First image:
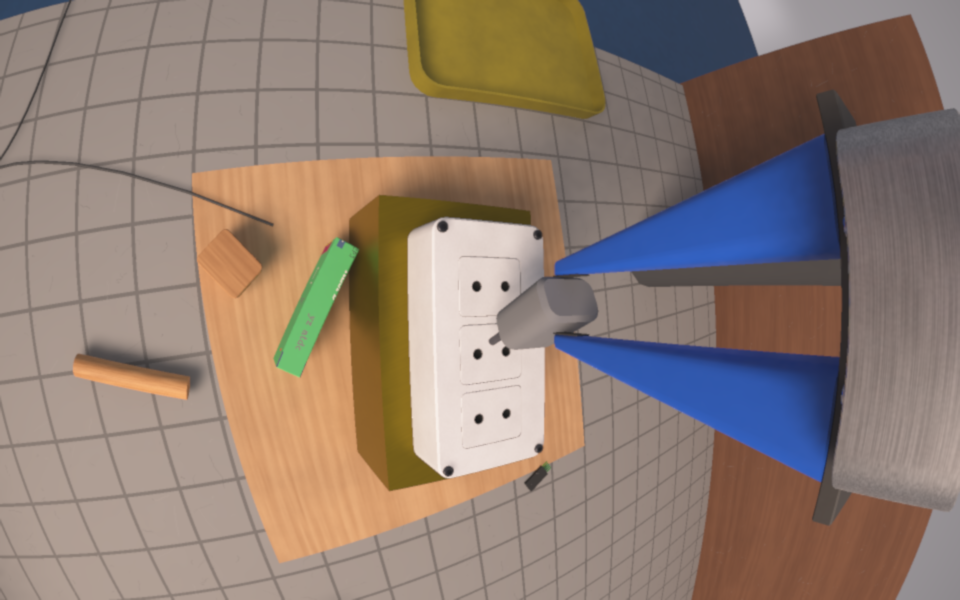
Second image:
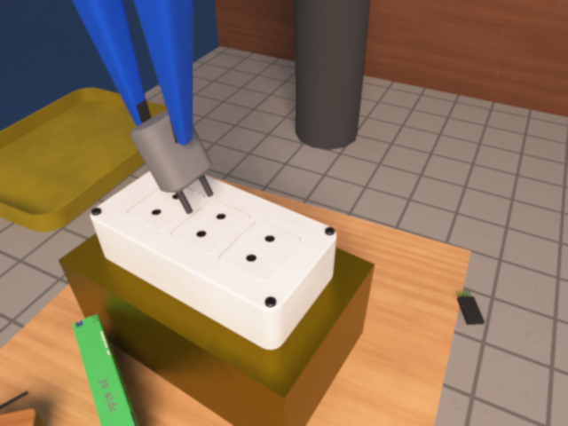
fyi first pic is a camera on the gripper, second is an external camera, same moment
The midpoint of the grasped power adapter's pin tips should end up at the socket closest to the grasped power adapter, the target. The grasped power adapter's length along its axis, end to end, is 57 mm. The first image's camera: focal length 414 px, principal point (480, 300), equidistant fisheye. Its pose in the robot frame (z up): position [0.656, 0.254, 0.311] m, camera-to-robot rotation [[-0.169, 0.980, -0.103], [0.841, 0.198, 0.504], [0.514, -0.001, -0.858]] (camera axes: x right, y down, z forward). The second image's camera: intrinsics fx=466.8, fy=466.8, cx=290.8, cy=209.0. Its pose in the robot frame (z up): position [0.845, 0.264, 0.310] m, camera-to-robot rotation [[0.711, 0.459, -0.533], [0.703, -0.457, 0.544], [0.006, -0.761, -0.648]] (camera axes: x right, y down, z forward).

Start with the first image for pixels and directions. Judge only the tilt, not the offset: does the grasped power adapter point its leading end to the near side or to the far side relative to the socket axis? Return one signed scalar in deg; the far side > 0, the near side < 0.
7

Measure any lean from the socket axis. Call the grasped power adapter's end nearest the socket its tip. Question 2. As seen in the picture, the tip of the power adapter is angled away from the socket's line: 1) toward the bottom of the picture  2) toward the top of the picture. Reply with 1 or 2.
1

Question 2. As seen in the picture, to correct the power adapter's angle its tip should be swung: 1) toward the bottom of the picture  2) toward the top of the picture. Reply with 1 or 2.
2

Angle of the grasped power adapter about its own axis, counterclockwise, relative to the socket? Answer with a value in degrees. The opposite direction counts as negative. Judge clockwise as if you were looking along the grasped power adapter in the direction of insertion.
-1

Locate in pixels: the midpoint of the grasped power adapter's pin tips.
(506, 340)

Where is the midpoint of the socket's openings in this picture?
(492, 352)

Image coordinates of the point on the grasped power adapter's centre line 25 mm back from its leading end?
(531, 324)

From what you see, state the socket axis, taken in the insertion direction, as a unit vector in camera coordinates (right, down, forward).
[-0.51, 0.00, 0.86]

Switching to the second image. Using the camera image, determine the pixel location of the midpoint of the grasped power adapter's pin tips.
(200, 204)

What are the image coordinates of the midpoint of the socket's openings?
(211, 224)

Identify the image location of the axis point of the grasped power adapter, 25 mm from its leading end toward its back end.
(182, 168)

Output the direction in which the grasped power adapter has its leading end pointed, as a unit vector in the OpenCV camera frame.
[0.35, 0.83, 0.44]

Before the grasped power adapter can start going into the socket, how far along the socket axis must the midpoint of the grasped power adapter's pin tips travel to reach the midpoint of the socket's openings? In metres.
0.0126 m

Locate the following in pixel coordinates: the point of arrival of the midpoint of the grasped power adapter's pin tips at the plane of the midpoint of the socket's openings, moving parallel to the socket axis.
(203, 219)

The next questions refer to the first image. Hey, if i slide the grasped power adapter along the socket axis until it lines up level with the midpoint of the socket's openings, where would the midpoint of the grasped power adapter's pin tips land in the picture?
(493, 339)

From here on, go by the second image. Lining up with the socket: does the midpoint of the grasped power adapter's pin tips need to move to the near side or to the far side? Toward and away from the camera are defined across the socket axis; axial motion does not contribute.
Near side

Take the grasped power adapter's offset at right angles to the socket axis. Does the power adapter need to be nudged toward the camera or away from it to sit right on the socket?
Toward it
